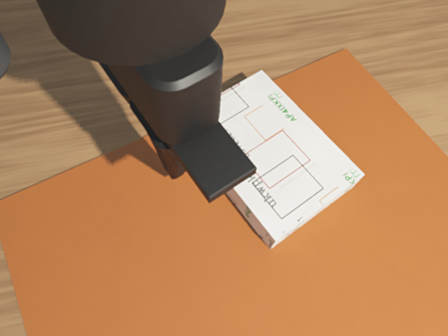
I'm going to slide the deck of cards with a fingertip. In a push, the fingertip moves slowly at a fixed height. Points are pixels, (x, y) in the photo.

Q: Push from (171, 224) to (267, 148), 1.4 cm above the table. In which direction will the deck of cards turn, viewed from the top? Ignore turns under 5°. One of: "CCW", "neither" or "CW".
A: neither
